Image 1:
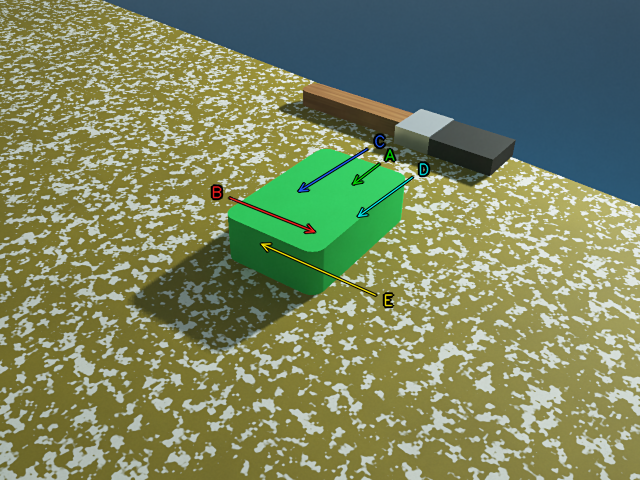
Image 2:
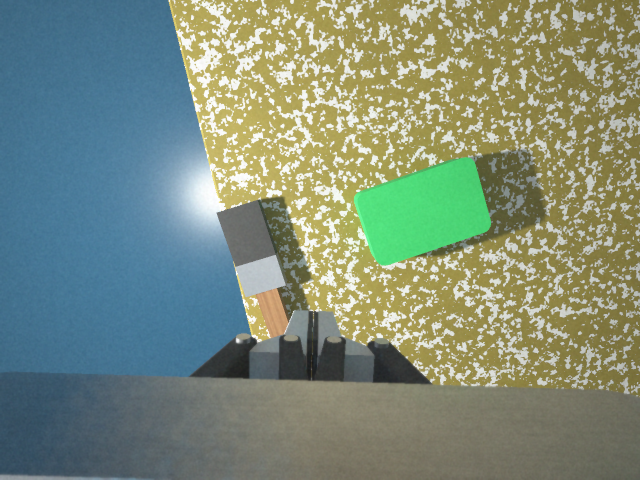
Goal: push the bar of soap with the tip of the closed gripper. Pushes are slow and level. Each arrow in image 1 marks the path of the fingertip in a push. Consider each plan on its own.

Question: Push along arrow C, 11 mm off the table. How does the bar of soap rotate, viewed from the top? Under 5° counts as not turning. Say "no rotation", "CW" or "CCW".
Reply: CCW

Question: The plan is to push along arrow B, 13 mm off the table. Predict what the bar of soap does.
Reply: It slides, and turns counterclockwise by about 30° (seen from above).
